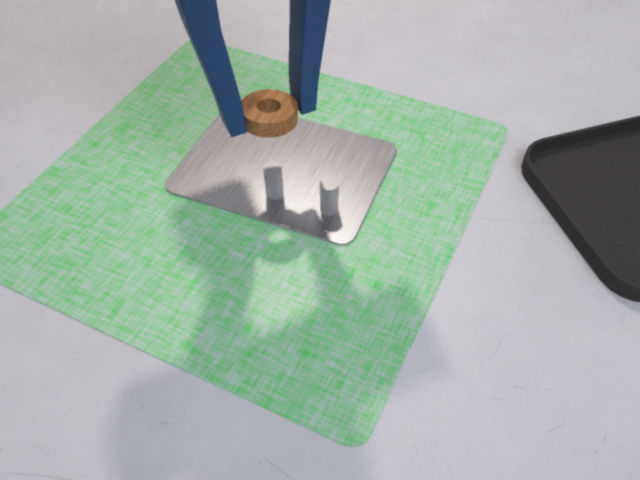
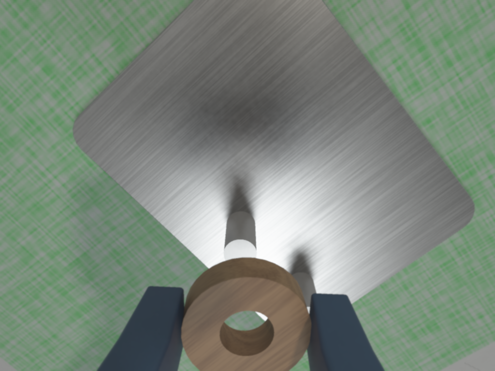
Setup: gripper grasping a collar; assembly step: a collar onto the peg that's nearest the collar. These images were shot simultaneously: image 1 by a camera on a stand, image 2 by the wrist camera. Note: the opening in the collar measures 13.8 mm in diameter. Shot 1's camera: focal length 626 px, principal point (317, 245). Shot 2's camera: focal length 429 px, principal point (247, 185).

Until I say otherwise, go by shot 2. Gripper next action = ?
Tilt the collar's tail end 3° to the left, pivoting on its leading end. Shift the collar 0.17 cm to the left and 0.26 cm further from the camera. Then slide it straight on.
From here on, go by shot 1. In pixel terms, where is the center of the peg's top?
(272, 167)
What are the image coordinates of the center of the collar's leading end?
(269, 120)
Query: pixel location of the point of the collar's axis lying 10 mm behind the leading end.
(268, 105)
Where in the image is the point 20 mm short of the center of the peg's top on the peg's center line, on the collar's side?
(270, 142)
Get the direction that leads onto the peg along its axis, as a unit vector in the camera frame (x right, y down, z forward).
[0.01, 0.64, 0.77]
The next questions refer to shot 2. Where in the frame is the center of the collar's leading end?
(245, 309)
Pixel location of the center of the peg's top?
(240, 254)
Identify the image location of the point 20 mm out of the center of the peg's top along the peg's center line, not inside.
(239, 288)
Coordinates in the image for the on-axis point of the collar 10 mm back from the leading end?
(246, 333)
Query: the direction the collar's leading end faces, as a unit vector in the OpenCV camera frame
[-0.05, -0.33, 0.94]
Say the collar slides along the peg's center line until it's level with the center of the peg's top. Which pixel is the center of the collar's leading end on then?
(245, 247)
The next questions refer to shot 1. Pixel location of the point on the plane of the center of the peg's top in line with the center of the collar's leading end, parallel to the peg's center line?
(273, 163)
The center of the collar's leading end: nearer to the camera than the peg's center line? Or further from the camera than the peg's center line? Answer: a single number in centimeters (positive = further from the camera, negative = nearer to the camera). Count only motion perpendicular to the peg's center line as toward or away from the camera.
0.30
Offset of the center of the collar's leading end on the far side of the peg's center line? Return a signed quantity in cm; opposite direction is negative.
0.30
